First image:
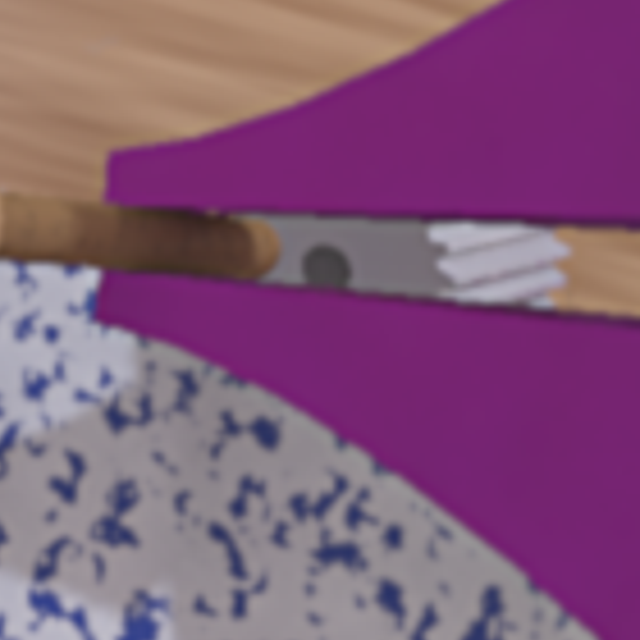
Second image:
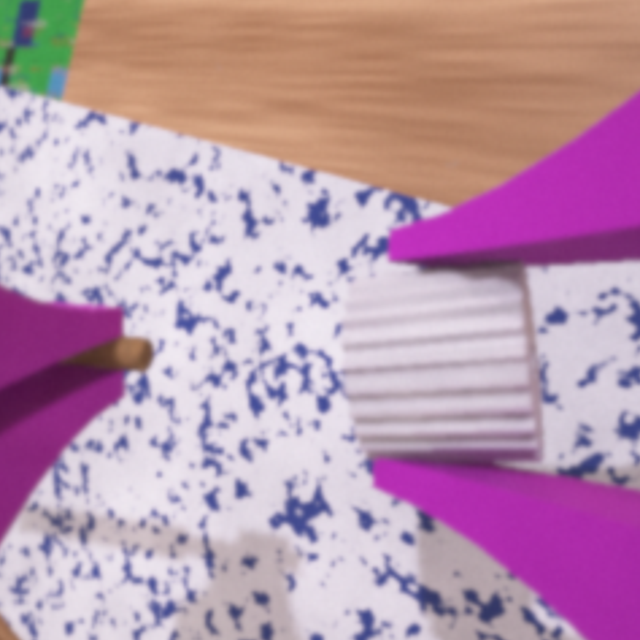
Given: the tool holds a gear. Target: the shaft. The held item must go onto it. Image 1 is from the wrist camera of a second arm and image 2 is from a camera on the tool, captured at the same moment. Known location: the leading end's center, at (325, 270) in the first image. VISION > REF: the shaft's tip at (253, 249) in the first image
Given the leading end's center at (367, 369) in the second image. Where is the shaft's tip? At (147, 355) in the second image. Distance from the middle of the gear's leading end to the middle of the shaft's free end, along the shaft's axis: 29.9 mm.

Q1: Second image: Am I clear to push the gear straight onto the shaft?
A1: No. Tilt the gear's back end 10° down in the image and 6° farther from the camera, pivoting on its leading end. Move the gear 1.4 mm down in the image and 10.9 mm closer to the camera. Then slide it straight on.
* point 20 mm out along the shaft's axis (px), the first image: (380, 260)
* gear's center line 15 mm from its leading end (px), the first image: (410, 250)
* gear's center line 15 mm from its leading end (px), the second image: (485, 360)
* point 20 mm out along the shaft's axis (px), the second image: (279, 369)
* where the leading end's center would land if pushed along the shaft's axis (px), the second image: (176, 349)
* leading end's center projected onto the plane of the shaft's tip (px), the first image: (145, 255)
